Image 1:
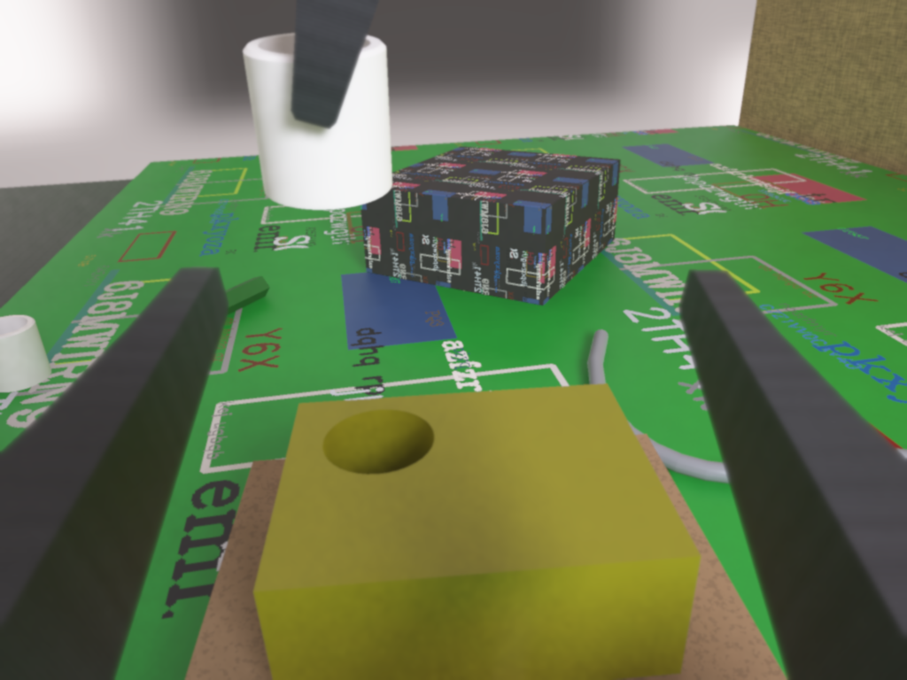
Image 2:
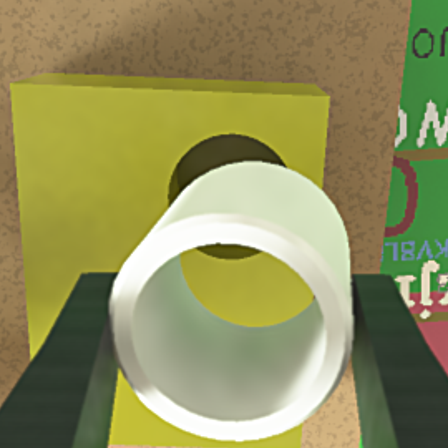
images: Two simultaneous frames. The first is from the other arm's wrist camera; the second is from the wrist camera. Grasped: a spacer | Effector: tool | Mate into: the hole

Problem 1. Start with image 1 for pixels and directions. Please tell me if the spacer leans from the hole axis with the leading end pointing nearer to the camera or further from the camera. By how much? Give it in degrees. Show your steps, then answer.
Leading end at (329, 184)
10 mm back along its center line: (324, 135)
If it were straight, that would be at (323, 134)
The difference has a component of 1.1 px nearer to the camera
At about 0.88 px/mm, that's 1.1 / 0.88 = 1.2 mm
Its tail end leans asin(1.2 / 10) = 7° that way, so its leading end points further from the camera
So: further, 7°
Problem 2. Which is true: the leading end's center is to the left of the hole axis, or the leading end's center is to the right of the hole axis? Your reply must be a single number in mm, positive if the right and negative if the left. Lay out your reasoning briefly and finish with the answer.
Leading end at (329, 184), hole at (378, 439)
Gap along the axis ≈ 60.9 mm
Pushed straight in, it lands at (356, 433)
Its miss has a component of 21.3 px to the left
Scale that way ≈ 4.19 px/mm
Offset = 21.3 / 4.19 = 5.1 mm
So: -5.1
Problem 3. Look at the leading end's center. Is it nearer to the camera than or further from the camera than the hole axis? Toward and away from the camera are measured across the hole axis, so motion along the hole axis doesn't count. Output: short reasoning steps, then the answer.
Image 1: leading end at (329, 184), hole at (378, 439)
Image 2: leading end at (253, 257), hole at (231, 198)
Let g be the gap along the axis, d the offset away from image 1's camera, and s the offset to the right in image 1
s ≈ -5.1 mm
In image 1 it looks 52.2 mm out along the axis: 0.82 g + 0.57 d + 0.01 s = 52.2
In image 2 it looks 3.2 mm across the axis (right is positive): 1.0 d + 0.09 s = 3.2
Solving: g = 61.2 mm, d = 3.7 mm
So: further
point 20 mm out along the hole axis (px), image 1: (371, 366)
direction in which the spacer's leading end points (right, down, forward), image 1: [-0.01, 0.84, 0.55]
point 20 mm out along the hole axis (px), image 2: (230, 222)
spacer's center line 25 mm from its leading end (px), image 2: (229, 330)
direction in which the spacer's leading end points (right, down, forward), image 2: [0.12, -0.41, 0.90]
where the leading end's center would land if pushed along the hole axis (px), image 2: (247, 173)
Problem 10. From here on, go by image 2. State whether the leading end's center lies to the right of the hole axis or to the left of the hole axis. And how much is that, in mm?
right, 3.4 mm
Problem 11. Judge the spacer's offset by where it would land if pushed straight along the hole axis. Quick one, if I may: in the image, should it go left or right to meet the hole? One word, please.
left
